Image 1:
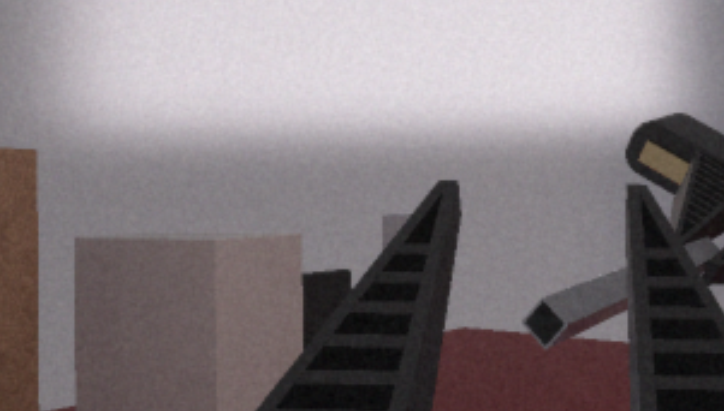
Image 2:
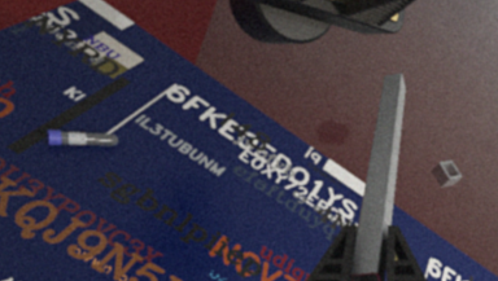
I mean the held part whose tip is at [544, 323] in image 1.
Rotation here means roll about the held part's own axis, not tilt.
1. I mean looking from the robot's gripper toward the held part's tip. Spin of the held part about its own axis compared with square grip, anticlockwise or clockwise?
Anticlockwise

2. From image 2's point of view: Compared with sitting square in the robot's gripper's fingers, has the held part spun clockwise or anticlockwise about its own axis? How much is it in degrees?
13.4° anticlockwise

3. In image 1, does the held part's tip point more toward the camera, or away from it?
Toward

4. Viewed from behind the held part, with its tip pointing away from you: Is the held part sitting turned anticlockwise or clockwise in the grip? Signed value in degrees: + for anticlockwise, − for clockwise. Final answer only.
13.4

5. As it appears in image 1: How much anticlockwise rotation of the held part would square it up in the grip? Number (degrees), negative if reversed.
13.4
